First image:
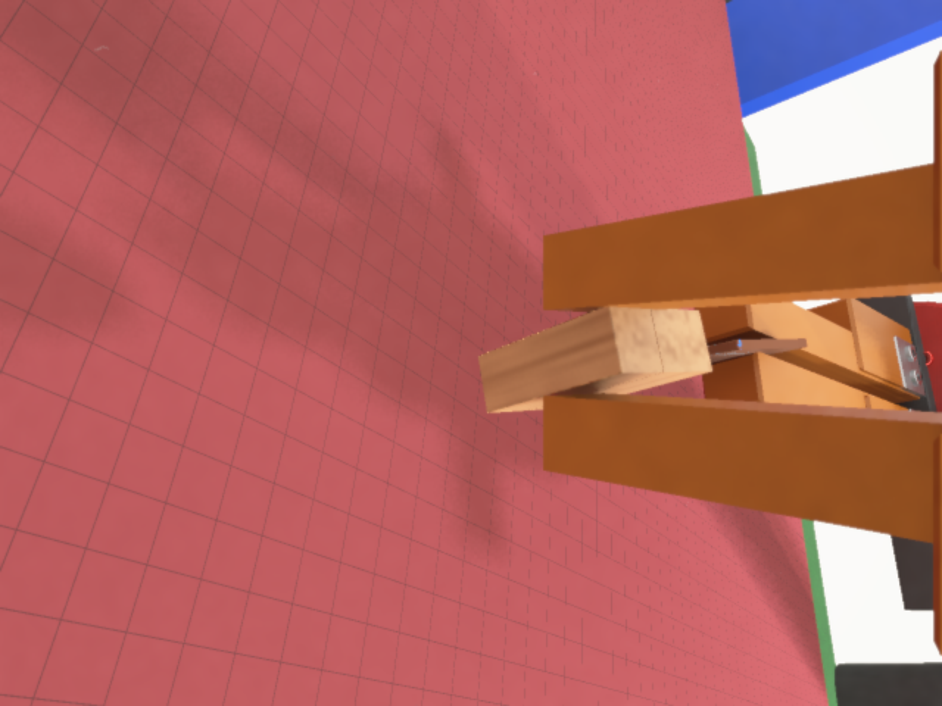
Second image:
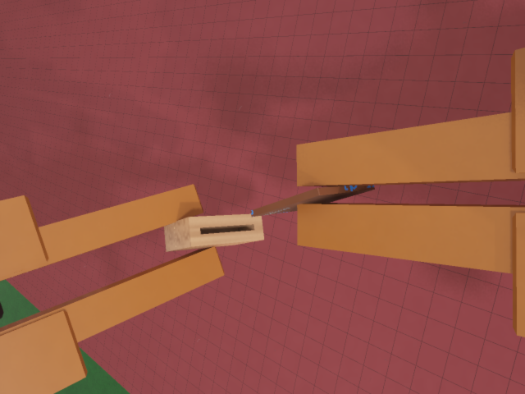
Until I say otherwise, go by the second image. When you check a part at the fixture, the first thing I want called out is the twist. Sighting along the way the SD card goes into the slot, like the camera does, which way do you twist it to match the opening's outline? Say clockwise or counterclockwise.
clockwise
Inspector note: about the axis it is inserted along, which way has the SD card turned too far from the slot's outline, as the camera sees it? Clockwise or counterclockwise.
counterclockwise
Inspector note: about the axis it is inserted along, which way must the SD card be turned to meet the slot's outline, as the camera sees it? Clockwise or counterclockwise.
clockwise
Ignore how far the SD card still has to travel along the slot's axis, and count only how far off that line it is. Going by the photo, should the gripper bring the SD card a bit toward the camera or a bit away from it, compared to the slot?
A bit toward the camera, 5.4 mm.
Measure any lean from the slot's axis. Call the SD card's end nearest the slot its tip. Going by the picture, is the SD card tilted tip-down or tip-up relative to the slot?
tip-down
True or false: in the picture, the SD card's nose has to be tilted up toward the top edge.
True
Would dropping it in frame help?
Yes
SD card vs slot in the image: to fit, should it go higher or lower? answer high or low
low
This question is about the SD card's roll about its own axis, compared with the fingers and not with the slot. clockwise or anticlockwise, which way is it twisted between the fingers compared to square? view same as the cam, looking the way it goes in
anticlockwise
